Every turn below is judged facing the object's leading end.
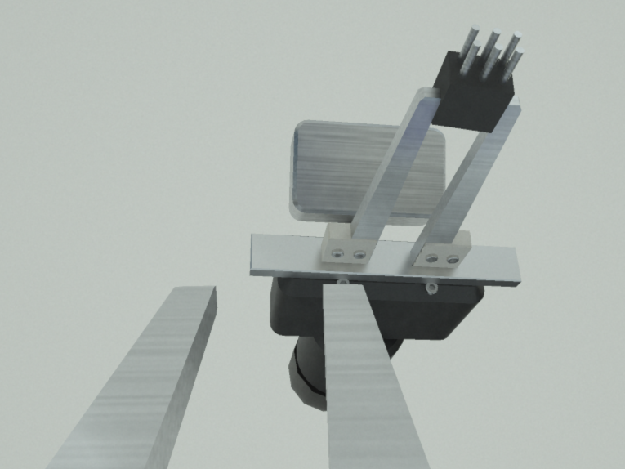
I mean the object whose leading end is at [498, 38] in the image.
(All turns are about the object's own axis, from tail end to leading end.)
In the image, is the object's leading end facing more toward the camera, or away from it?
Toward
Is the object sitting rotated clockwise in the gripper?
Yes
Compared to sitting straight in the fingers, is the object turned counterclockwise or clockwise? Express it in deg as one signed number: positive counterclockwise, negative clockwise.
-4
